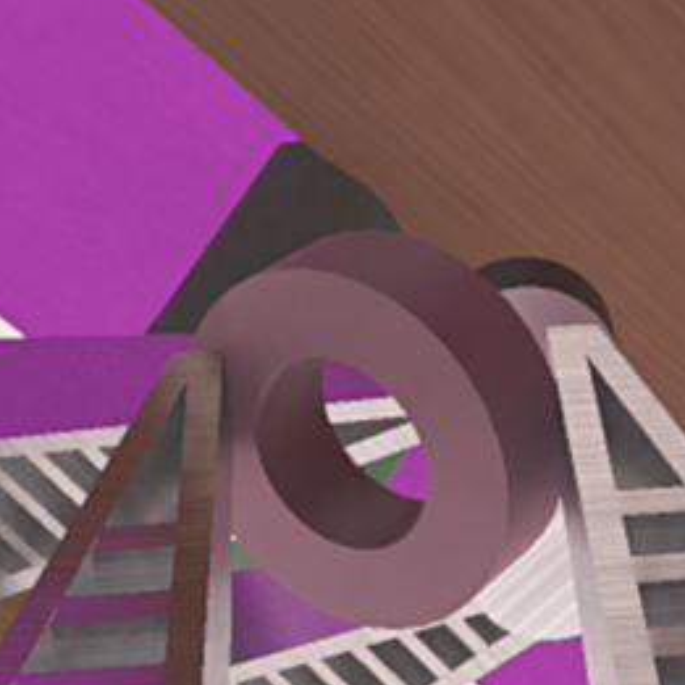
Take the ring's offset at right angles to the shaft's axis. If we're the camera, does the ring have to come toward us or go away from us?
away from us

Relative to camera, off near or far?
Near

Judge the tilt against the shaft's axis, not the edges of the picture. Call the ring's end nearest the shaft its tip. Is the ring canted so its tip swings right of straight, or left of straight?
Right

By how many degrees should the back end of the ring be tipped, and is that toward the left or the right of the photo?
32.8°, toward the right.

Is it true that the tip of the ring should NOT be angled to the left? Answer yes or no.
no

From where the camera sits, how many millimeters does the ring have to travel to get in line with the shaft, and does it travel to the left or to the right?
13 mm, to the right
